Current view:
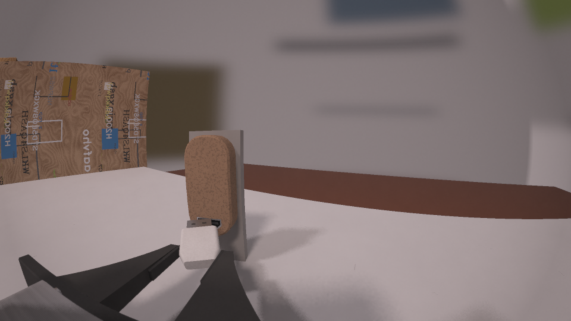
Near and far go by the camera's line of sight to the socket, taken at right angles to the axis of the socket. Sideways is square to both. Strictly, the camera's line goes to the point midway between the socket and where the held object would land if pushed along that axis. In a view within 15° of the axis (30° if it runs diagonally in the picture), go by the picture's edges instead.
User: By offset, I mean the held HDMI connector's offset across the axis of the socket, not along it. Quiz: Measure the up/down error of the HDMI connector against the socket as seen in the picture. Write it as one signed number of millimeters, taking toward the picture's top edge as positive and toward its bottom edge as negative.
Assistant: +4 mm
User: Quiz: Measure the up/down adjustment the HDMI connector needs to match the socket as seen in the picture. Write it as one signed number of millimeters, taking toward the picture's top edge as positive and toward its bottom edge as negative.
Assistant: -4 mm
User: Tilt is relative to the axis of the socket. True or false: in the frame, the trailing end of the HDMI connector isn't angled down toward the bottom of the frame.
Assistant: False
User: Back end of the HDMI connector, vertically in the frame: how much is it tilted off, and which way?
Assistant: 26°, down
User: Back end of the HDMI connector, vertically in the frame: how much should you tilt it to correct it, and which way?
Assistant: 26°, up
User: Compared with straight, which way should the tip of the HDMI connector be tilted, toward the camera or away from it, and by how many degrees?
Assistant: Toward the camera, 11°
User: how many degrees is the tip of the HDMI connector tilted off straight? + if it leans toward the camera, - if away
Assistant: -11°
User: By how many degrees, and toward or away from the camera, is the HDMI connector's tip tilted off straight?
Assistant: 11 degrees, away from the camera.
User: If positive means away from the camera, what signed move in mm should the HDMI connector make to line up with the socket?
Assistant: -3 mm
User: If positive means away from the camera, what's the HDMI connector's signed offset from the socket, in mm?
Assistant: +3 mm
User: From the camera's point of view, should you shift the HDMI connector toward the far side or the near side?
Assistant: The near side
